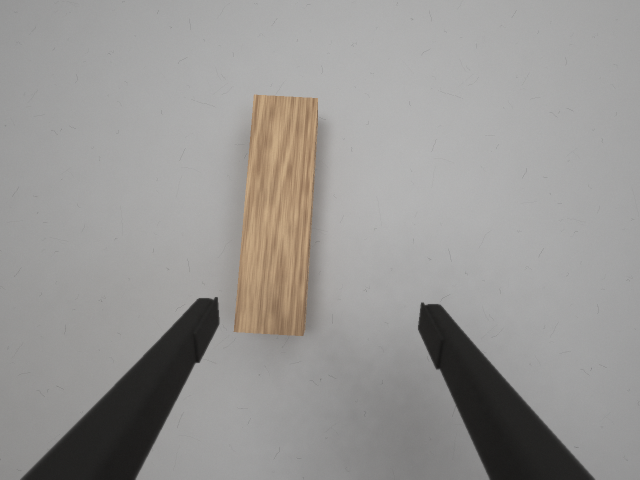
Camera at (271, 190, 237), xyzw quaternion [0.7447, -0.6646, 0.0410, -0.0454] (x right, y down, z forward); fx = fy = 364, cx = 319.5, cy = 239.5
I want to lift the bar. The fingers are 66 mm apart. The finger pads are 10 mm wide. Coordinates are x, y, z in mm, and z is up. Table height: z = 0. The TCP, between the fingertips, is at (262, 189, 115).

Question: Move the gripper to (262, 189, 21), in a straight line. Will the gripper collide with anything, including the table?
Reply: Yes

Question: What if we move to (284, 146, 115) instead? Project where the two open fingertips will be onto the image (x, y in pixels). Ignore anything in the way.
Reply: (357, 258) and (554, 263)

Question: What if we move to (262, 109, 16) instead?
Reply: (397, 314) and (508, 317)
